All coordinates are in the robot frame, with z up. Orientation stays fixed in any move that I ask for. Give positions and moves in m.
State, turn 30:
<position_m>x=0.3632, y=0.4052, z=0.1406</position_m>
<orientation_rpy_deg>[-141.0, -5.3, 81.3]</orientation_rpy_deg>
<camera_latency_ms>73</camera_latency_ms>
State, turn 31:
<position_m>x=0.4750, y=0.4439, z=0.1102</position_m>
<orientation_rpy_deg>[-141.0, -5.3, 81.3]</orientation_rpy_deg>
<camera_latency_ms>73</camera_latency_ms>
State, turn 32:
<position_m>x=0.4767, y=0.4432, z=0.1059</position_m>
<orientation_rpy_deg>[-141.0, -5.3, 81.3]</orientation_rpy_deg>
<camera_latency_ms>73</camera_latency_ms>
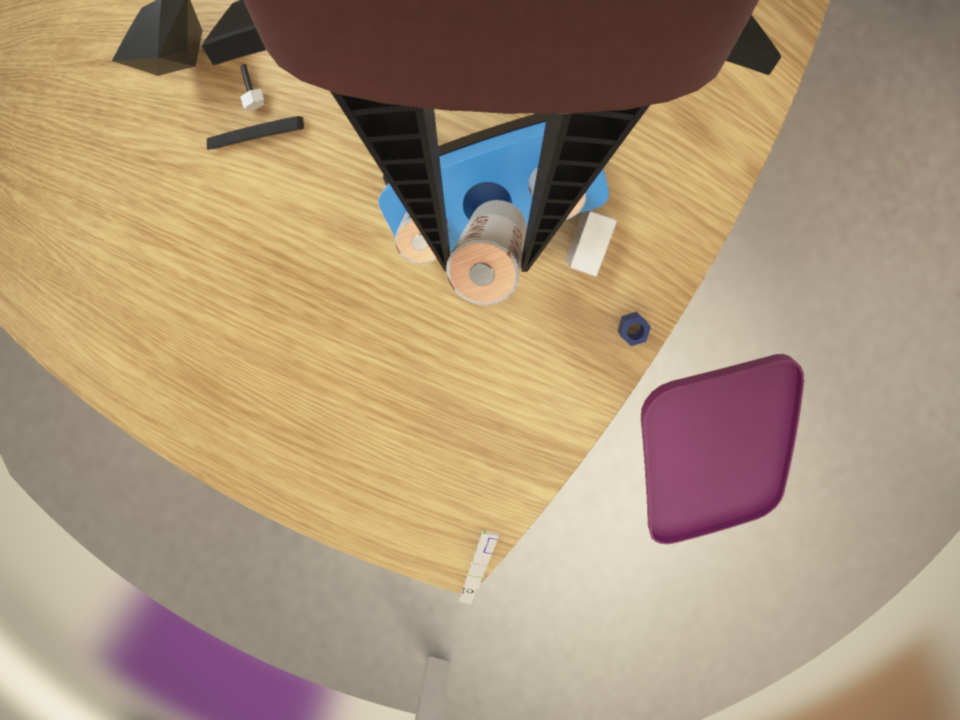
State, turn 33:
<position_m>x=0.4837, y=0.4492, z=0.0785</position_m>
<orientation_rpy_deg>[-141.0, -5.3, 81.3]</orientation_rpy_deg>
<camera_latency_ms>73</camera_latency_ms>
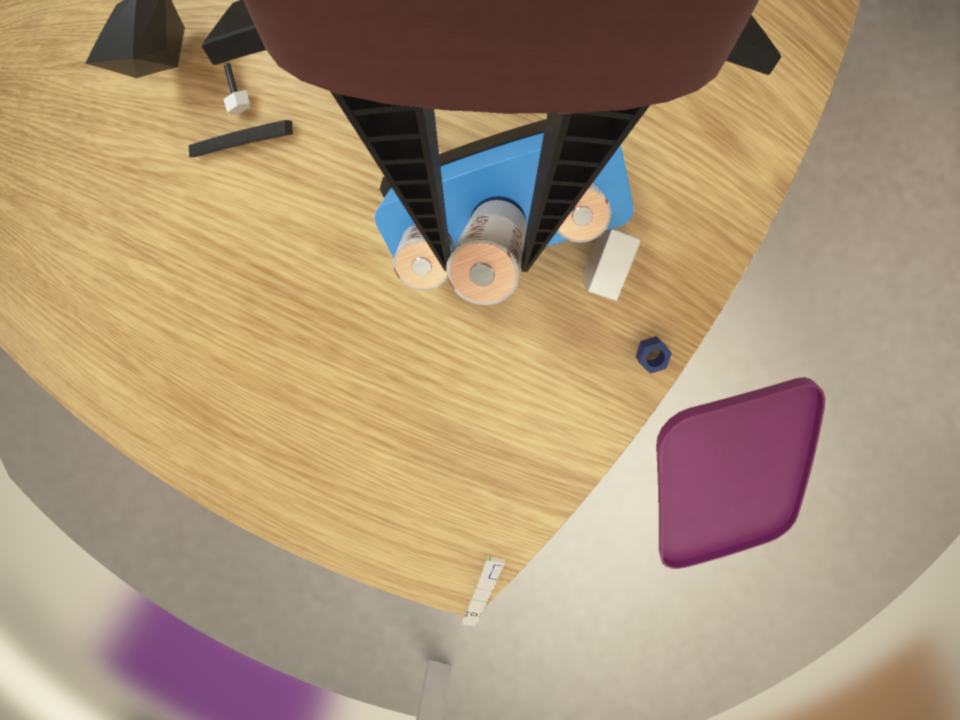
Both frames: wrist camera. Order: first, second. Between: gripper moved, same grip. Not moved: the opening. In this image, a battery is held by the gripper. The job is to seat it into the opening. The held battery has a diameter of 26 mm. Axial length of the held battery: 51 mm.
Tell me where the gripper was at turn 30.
x=0.3632, y=0.4052, z=0.1406
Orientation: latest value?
[-141.0, -5.3, 81.3]
